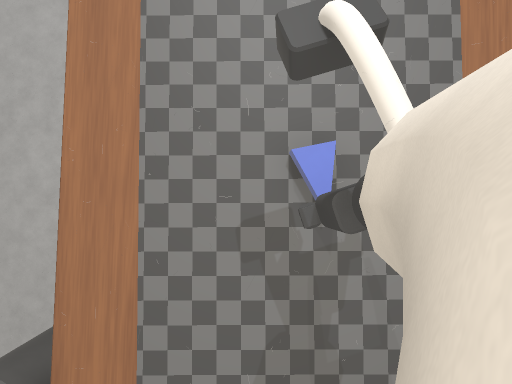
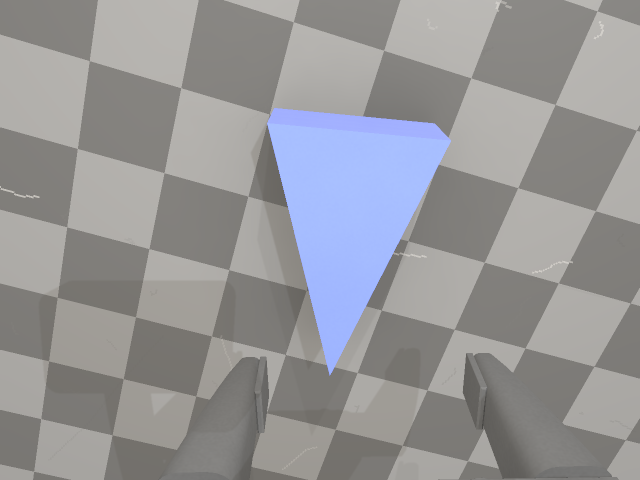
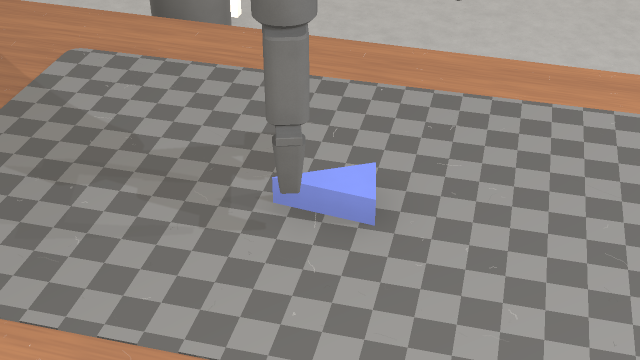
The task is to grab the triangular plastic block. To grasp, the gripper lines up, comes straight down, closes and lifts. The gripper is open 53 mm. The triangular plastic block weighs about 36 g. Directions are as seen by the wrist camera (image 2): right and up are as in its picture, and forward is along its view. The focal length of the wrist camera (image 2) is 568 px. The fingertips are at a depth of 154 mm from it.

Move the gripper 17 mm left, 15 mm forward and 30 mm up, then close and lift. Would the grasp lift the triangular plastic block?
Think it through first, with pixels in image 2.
Open fingertips: (215, 264) and (394, 261)
Their height above the table: 14 mm
Way in: clear.
The fingers overlap it by 9 mm from their tips.
Width at the pads: 24 mm
Once gripped, the pads press on it about 15° from head-on.
Weight: about 36 g
Center of mass: (346, 209), 16 mm horizontally from the middle of where it's gripped
The pads can hold that.
Answer: Yes

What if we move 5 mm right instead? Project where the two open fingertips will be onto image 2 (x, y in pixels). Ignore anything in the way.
(285, 375) and (481, 372)

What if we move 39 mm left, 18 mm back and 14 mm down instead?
(98, 453) and (319, 450)

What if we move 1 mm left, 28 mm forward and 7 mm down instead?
(274, 376) and (440, 373)
